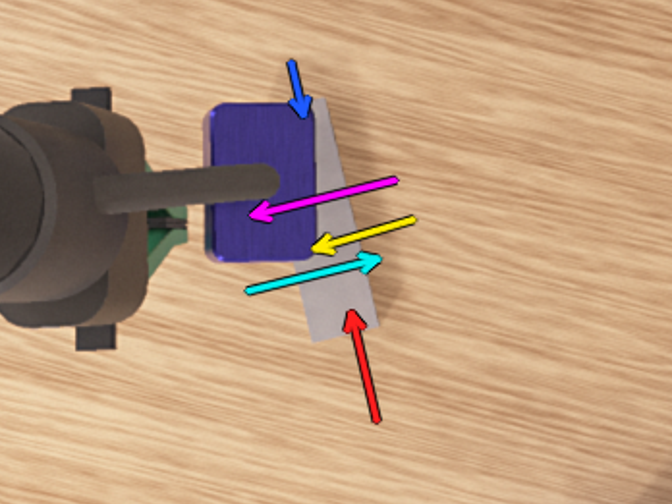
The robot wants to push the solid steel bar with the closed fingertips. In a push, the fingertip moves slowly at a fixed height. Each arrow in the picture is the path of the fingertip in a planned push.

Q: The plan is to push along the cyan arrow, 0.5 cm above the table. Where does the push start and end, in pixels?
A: From (248, 291) to (377, 259)

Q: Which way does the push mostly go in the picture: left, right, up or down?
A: right

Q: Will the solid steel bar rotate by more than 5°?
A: Yes.
